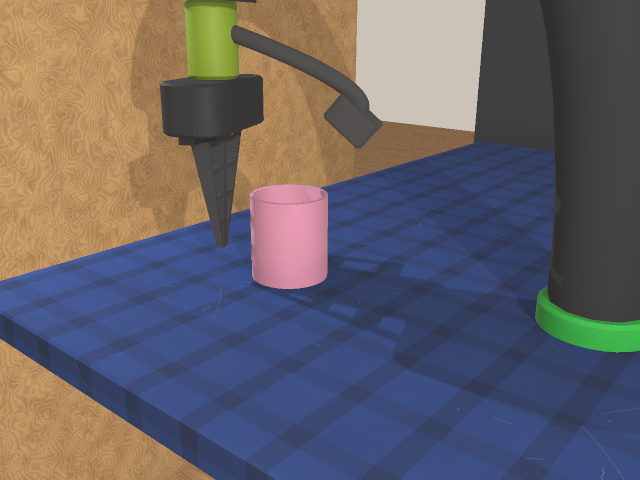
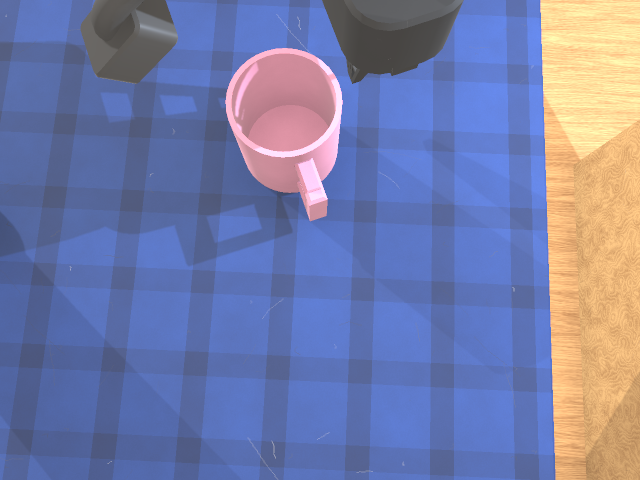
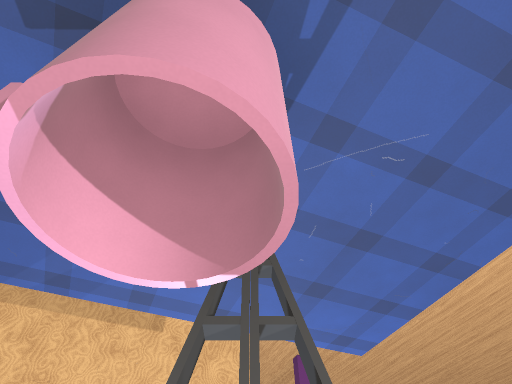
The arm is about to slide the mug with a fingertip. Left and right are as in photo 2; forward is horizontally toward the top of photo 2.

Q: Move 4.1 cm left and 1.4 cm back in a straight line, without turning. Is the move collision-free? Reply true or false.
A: false
